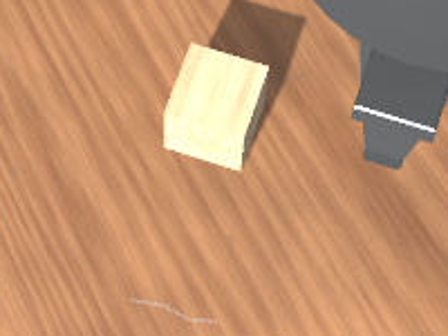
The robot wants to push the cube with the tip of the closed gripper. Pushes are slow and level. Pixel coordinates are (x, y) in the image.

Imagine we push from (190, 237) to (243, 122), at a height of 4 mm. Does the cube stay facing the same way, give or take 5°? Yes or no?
No
